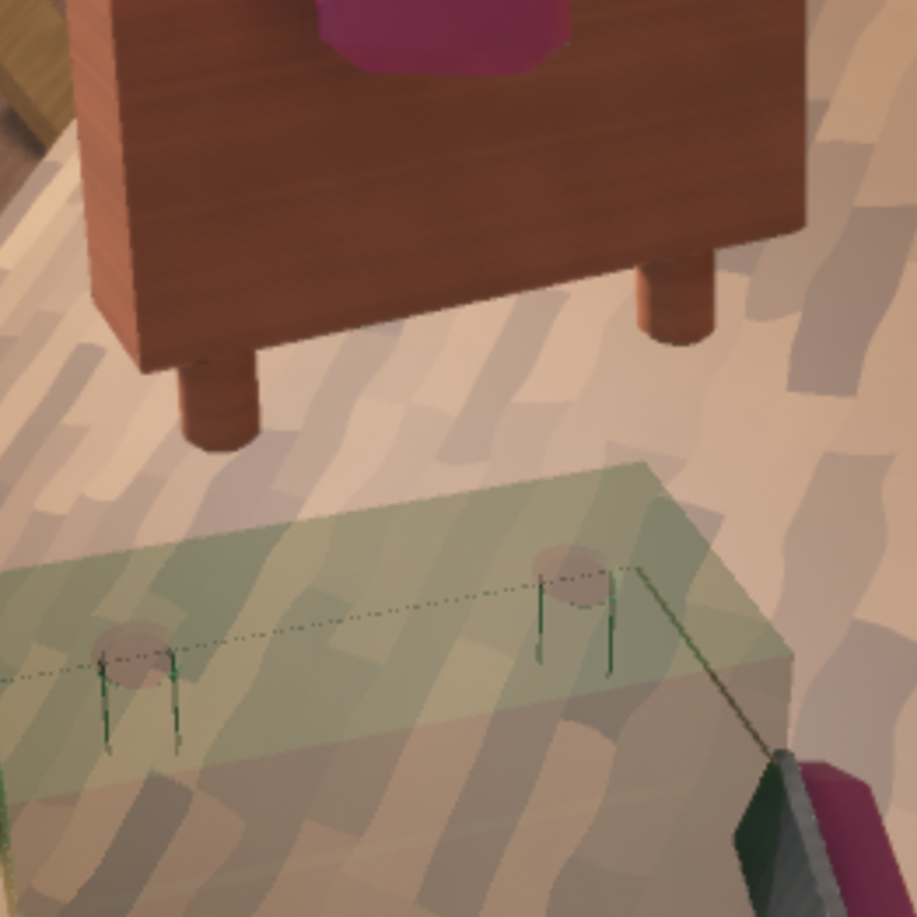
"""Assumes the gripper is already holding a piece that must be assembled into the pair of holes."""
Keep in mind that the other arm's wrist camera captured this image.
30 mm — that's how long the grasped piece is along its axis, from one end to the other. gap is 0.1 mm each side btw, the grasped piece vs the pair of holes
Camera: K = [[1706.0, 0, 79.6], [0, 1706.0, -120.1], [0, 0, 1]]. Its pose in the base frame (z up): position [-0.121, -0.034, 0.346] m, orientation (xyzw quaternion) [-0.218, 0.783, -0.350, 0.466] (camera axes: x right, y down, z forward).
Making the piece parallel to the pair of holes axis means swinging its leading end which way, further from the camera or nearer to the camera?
further
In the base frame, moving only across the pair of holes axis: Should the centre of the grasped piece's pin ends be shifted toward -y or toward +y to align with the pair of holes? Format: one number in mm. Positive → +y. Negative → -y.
2
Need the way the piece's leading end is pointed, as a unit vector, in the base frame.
[0.13, 0.52, -0.85]
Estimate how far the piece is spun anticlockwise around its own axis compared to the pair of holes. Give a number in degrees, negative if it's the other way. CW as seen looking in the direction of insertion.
7
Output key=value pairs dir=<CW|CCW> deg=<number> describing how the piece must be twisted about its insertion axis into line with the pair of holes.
dir=CW deg=7
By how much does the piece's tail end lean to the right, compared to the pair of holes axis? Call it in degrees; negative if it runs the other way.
-2
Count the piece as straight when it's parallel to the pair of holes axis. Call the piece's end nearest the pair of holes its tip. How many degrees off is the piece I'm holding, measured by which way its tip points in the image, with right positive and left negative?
2°
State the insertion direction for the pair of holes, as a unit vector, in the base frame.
[0.23, 0.48, -0.85]
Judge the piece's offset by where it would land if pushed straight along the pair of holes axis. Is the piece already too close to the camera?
Yes
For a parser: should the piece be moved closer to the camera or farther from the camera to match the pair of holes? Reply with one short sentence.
It should be moved farther from the camera.
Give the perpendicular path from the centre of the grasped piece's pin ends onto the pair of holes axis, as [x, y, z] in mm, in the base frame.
[5.4, 1.8, 2.5]
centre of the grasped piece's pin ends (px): (457, 384)
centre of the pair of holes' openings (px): (361, 613)
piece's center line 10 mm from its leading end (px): (450, 220)
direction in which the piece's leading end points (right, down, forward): [0.08, 0.98, 0.20]
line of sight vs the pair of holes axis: 49°
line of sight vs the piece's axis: 61°
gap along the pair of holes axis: 19 mm
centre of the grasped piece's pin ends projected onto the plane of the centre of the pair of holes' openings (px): (455, 649)
